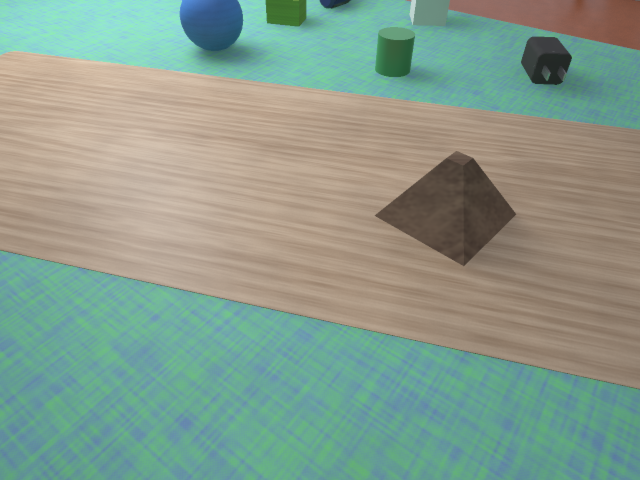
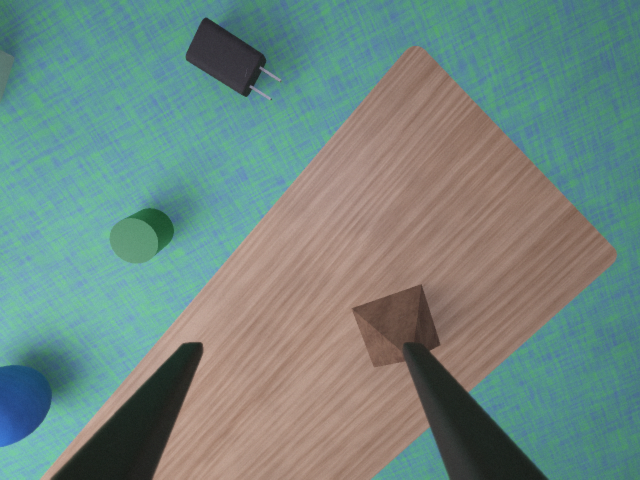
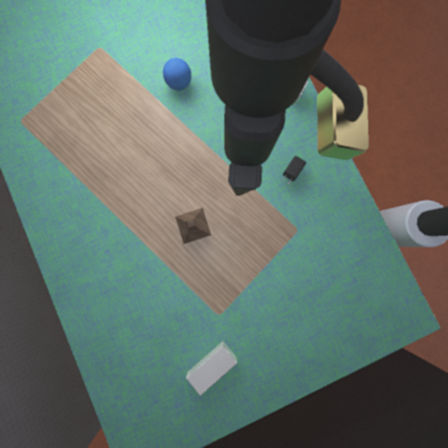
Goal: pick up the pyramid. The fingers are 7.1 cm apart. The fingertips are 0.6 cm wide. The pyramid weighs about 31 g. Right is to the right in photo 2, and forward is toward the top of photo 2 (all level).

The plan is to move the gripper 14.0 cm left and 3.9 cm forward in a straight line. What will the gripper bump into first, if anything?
Nothing
